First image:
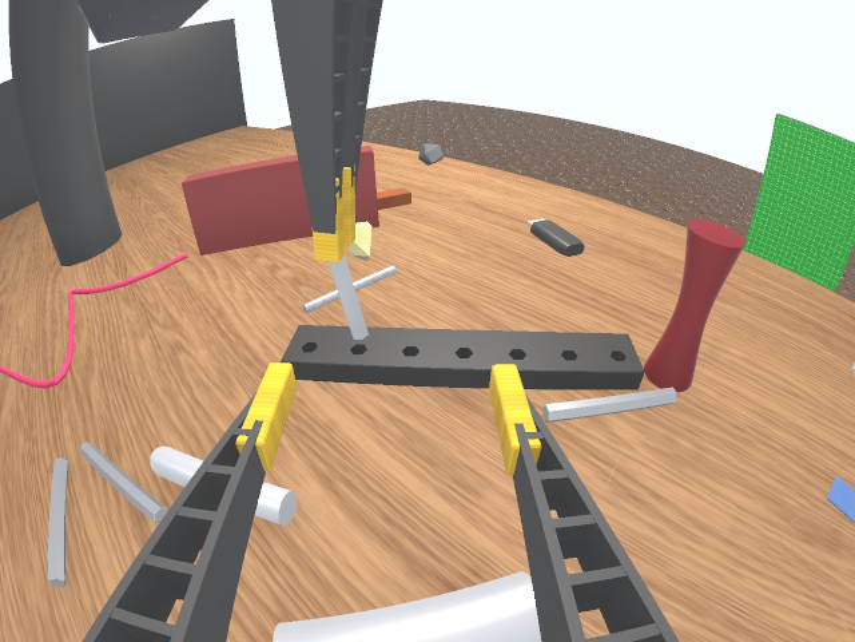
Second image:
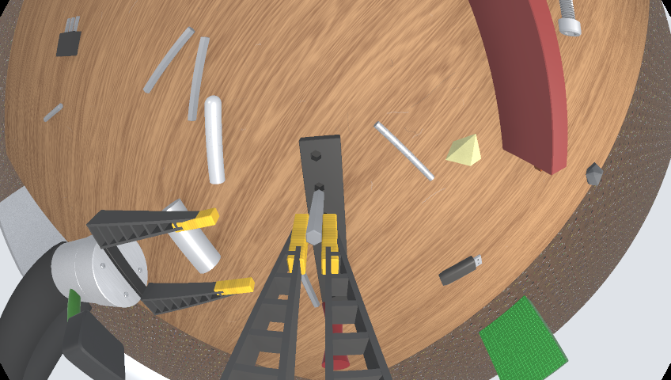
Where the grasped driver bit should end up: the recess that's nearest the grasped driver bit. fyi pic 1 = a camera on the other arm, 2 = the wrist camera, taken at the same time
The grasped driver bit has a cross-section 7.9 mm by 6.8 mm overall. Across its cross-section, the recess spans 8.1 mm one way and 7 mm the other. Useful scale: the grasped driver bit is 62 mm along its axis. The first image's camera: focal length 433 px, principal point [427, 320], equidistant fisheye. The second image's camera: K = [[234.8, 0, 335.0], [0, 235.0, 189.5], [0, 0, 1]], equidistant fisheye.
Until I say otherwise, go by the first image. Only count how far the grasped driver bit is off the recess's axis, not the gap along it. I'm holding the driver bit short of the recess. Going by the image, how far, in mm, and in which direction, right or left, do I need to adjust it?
1.8 mm, left
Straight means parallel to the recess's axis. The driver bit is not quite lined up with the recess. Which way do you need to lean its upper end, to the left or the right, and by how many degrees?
To the right, 8°
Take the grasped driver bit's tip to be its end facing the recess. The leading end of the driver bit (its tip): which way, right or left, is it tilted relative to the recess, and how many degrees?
Right, 8°
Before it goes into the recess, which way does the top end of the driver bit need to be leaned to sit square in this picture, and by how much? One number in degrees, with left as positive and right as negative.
-8°
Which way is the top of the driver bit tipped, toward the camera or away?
away
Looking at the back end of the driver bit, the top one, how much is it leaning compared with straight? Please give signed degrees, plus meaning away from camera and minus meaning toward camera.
+3°
